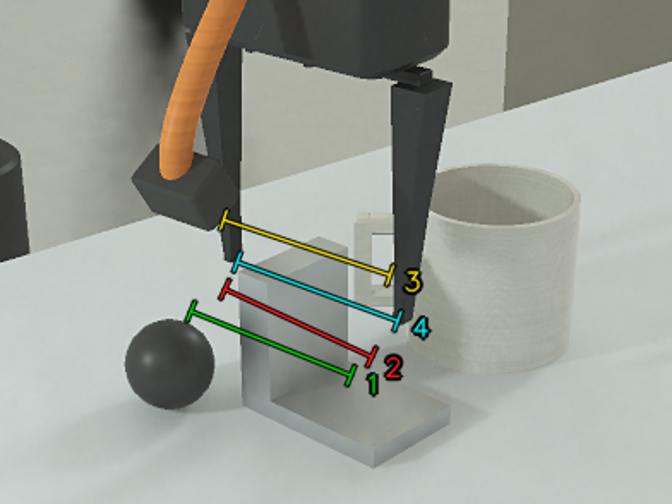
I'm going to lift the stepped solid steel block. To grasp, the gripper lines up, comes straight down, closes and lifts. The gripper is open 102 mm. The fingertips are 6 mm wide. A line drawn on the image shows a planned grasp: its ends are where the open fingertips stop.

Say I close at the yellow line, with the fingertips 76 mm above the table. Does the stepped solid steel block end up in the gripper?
No
